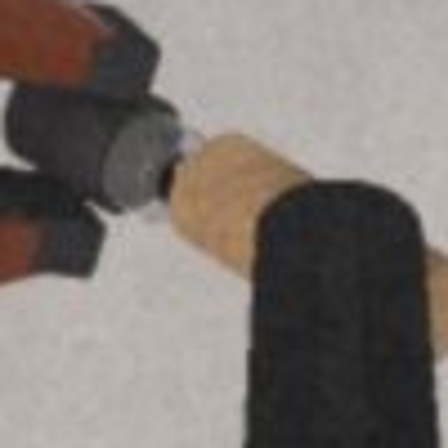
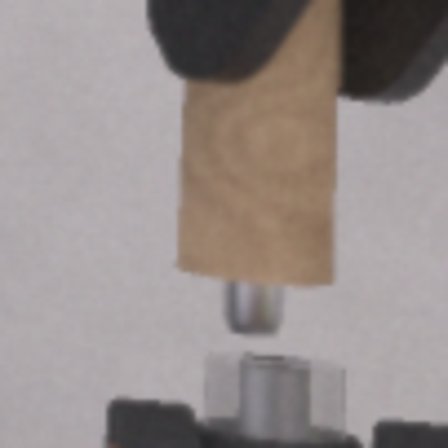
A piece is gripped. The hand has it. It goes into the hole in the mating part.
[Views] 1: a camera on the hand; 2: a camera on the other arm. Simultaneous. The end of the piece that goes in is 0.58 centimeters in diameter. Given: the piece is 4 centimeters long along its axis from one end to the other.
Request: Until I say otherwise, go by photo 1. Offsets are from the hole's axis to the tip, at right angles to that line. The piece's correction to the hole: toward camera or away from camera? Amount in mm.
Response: Away from camera, 2.2 mm.

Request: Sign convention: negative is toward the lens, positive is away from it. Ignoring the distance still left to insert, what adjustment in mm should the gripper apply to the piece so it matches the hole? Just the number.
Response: 2.2

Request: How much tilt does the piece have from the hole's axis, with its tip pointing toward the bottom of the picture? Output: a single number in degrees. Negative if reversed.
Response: -2

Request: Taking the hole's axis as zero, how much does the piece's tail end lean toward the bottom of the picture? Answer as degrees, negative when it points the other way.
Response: 2

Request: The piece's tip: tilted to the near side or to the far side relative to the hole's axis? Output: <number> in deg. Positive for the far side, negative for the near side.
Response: 5
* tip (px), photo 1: x=186, y=169
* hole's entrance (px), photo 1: x=175, y=178
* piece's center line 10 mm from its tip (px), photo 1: x=242, y=204
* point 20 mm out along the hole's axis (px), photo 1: x=297, y=249
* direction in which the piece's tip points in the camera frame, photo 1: [-0.70, -0.45, 0.55]
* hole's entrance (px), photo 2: x=275, y=358
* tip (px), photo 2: x=252, y=332
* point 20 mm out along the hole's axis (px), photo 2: x=276, y=141
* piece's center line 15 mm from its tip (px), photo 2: x=257, y=168
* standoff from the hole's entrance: 0.23 cm
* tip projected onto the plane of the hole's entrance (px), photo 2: x=251, y=358
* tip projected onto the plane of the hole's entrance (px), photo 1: x=173, y=161
